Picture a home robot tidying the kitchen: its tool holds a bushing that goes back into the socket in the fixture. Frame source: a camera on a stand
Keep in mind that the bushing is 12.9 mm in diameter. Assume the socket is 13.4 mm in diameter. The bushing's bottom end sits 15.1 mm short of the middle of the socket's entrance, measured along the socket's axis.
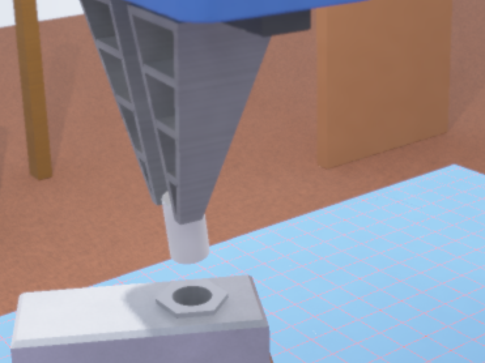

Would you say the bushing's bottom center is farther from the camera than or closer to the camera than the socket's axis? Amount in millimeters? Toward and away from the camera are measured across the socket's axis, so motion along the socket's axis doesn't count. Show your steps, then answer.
Bottom at (190, 252), socket at (192, 295)
Gap along the axis ≈ 15.1 mm
Pushed straight in, it lands at (192, 294)
Its miss has a component of 1.5 px farther from the camera
Scale that way ≈ 1.5 px/mm
Offset = 1.5 / 1.5 = 1.0 mm
Answer: Farther, 1.0 mm

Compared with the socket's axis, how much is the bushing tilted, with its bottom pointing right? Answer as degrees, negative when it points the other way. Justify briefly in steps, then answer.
Bottom at (190, 252)
10 mm back along its center line: (186, 226)
If it were straight, that would be at (188, 224)
The difference has a component of 2.6 px left
At about 3.1 px/mm, that's 2.6 / 3.1 = 0.8 mm
Its back end leans asin(0.8 / 10) = 5° that way, so its bottom points right
Answer: 5

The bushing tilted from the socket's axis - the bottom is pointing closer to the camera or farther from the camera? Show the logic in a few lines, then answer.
If it were straight, the bushing would be seen about 64° from end-on
It's seen about 56° from end-on
Its back end leans 64 - 56 = 8° closer to the camera, so its bottom points farther from the camera
Answer: Farther

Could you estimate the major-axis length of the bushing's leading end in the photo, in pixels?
39 px

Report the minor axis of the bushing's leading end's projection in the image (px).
22 px

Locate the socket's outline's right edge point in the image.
(212, 294)

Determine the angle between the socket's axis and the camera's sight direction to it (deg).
61°

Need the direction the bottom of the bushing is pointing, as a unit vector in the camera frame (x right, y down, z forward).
[0.13, 0.91, 0.39]

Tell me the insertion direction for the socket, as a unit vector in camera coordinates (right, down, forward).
[0.05, 0.96, 0.27]

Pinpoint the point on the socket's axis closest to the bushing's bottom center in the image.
(190, 254)

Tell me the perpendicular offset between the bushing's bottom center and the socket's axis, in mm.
1.0 mm

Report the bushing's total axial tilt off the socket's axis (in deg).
9°
